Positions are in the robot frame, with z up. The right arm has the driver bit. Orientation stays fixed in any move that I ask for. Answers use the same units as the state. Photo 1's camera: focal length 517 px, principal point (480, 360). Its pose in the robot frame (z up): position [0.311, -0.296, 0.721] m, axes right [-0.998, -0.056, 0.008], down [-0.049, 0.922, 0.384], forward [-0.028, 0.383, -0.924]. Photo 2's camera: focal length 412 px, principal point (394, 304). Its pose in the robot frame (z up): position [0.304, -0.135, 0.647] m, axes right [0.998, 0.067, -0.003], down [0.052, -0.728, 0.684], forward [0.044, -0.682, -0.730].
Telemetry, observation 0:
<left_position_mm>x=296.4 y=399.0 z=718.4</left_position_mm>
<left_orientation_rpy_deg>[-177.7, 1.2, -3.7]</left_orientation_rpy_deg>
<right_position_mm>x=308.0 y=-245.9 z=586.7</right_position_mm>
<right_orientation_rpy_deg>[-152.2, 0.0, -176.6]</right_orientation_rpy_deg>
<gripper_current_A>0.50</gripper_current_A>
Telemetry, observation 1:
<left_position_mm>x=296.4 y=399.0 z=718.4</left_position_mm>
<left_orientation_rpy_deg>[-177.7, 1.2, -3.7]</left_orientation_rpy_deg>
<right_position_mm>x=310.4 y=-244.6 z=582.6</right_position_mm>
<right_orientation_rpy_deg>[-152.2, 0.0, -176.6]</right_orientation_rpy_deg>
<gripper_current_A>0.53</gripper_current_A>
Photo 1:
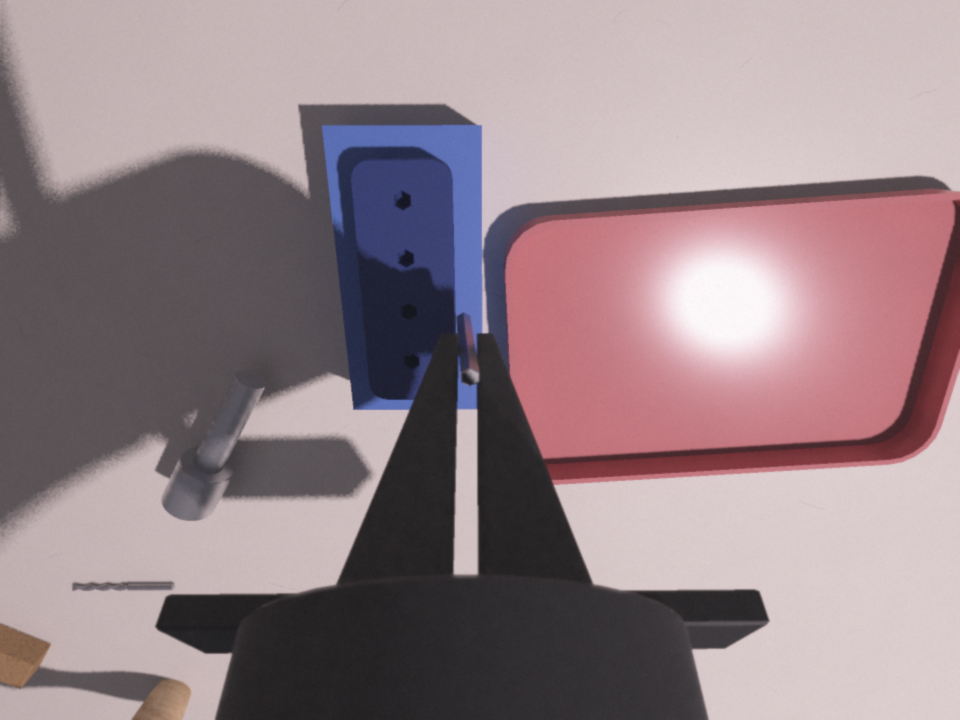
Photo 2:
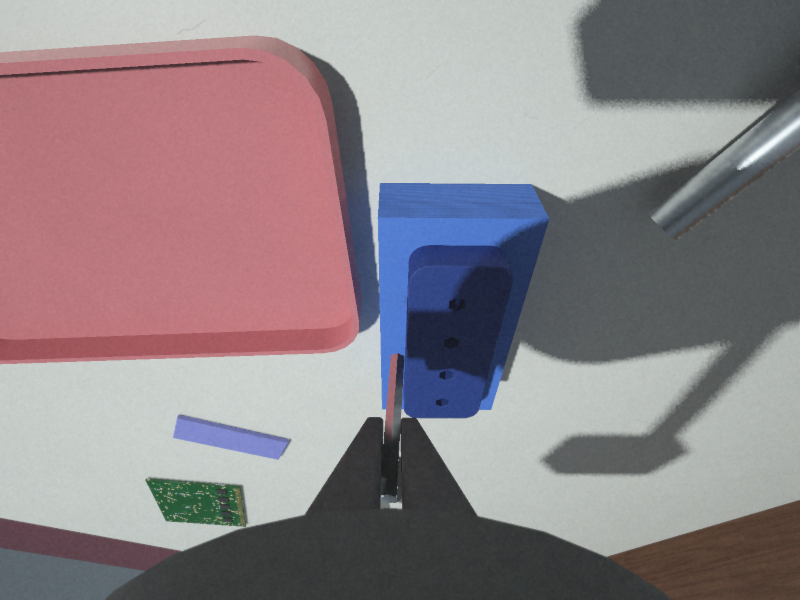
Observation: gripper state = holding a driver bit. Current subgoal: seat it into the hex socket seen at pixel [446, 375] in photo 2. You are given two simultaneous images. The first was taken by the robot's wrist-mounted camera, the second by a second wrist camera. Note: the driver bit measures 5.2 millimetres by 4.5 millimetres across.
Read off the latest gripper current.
0.53 A

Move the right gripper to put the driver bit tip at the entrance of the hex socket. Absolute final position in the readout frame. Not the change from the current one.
x=330.4 y=-262.3 z=575.7

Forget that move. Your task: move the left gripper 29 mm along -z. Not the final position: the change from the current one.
x=0.0 y=0.0 z=-29.0
